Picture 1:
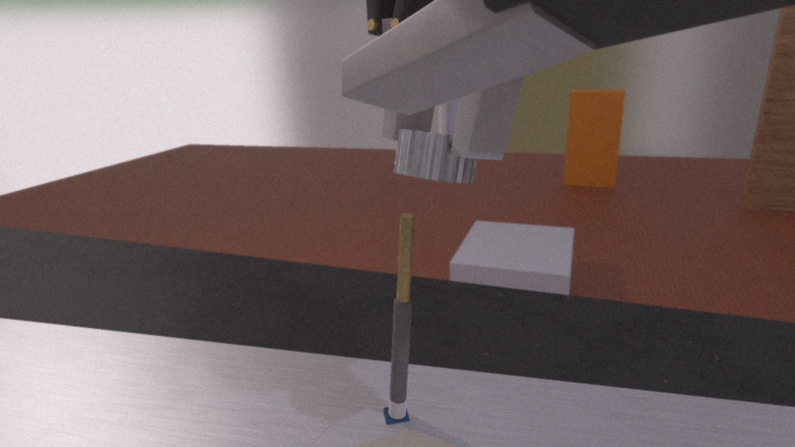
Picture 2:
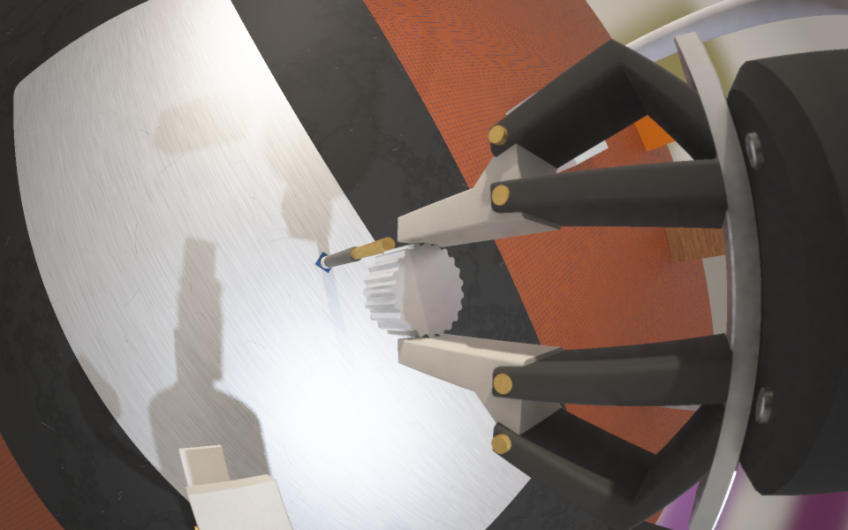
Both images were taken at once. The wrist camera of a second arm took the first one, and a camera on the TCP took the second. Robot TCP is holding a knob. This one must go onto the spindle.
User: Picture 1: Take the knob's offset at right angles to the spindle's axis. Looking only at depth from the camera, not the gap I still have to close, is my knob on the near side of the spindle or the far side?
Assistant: It's on the near side.

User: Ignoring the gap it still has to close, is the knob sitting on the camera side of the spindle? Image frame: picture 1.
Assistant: Yes

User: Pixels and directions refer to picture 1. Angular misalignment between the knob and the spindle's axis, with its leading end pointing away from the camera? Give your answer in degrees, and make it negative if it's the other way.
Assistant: -10

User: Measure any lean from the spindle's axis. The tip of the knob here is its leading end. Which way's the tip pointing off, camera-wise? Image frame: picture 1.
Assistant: Toward the camera.
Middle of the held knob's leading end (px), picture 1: (433, 177)
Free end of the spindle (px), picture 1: (407, 215)
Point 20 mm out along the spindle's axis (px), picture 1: (409, 171)
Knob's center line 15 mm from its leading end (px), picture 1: (439, 138)
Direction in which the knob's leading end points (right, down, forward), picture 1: [-0.13, 0.98, 0.17]
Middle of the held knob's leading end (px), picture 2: (400, 292)
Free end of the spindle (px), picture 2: (388, 244)
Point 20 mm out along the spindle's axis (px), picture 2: (411, 237)
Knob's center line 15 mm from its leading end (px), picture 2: (428, 289)
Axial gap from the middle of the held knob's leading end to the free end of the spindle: 23 mm
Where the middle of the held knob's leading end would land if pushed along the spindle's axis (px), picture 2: (375, 291)
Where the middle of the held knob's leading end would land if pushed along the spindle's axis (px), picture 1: (429, 231)
